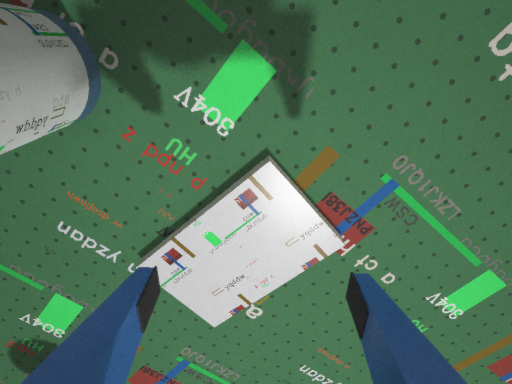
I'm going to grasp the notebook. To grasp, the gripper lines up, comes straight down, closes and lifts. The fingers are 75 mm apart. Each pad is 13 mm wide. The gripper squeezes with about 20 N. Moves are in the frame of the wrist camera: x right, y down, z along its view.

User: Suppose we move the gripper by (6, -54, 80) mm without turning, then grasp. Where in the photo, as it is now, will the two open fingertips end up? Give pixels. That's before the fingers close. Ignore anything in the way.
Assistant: (207, 162) and (320, 165)

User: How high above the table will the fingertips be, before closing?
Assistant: 6 mm

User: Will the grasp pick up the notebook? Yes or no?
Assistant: No

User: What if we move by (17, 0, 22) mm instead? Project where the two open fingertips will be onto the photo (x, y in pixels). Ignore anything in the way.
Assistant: (210, 265) and (370, 270)

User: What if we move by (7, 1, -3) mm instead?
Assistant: (174, 282) and (368, 288)
